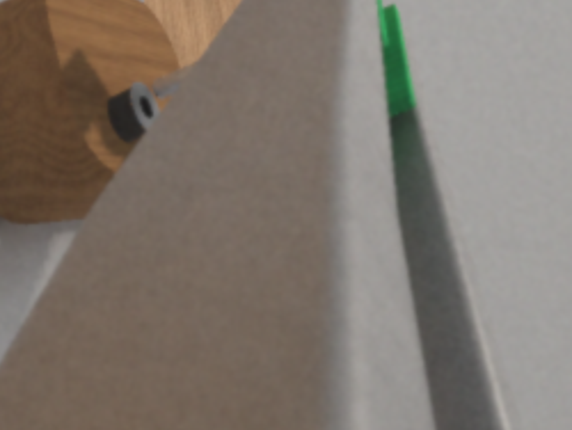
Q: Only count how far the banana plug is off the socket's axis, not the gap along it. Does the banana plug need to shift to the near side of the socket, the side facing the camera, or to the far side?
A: near

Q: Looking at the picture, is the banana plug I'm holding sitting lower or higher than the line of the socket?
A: higher

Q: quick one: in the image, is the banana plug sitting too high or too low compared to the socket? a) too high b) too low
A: a

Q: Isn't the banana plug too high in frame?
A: Yes
